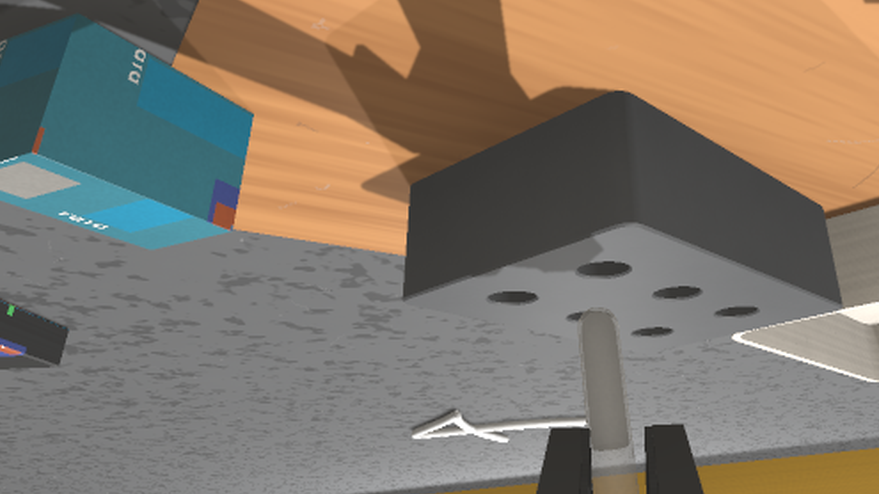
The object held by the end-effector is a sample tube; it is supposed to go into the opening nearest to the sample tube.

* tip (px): (596,308)
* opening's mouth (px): (603,270)
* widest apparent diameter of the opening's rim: 53 px
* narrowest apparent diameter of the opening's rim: 16 px
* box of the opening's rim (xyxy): [577, 262, 630, 278]
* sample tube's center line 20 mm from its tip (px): (607,412)
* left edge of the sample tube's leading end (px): (586,309)
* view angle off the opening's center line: 73°
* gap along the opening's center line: 8.9 mm
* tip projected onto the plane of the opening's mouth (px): (593,265)
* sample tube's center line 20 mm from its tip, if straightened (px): (601,414)
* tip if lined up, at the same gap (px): (606,312)

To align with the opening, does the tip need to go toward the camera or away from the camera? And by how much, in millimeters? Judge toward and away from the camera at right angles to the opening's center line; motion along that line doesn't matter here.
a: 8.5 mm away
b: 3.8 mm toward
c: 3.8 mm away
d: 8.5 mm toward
c

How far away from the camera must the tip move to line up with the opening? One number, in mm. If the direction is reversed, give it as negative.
3.8

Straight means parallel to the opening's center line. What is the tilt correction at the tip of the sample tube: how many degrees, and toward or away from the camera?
5° toward the camera

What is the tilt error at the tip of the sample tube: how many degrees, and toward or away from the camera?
5° away from the camera

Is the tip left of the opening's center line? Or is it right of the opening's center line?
left

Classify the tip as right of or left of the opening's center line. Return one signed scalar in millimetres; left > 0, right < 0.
2.0

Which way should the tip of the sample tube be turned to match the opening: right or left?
Right
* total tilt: 6°
